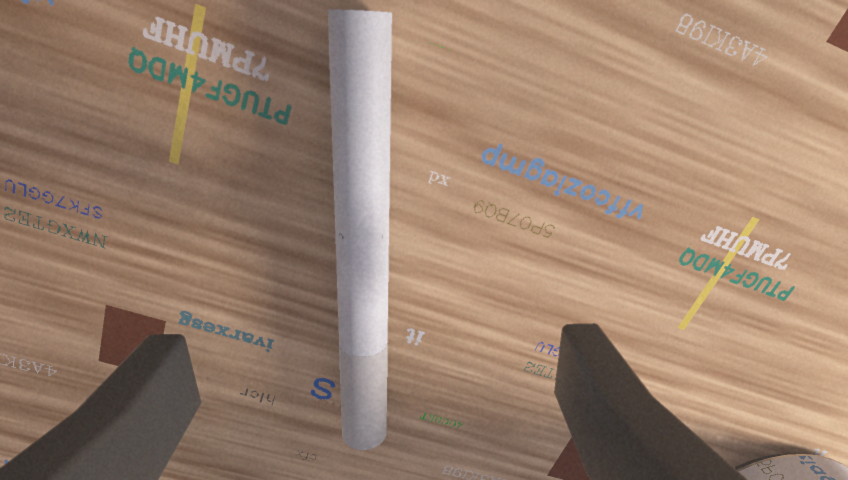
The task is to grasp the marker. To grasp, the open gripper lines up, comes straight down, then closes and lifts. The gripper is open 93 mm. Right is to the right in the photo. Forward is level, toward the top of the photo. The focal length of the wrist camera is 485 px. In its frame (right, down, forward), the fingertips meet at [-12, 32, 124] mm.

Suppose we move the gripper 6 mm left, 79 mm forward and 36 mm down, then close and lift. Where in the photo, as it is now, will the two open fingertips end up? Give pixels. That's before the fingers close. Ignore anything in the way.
[170, 29] and [531, 25]

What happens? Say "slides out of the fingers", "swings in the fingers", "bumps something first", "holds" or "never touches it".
holds

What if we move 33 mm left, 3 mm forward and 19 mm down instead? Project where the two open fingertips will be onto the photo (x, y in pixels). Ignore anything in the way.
[102, 323] and [427, 315]

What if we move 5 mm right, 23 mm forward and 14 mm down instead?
[217, 265] and [569, 257]

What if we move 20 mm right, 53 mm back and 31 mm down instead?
[314, 432] and [572, 424]
